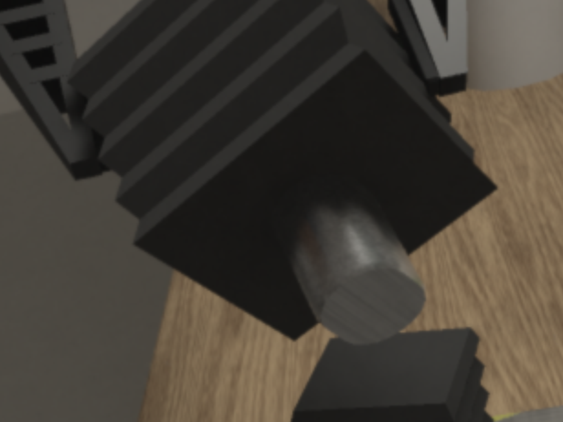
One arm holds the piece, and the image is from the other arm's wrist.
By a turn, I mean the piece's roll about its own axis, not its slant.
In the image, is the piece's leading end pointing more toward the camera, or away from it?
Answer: Toward
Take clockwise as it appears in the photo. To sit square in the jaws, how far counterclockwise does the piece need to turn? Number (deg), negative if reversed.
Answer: -31
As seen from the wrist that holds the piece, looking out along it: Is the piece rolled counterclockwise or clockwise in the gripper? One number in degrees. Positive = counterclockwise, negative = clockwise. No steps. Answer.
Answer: -31
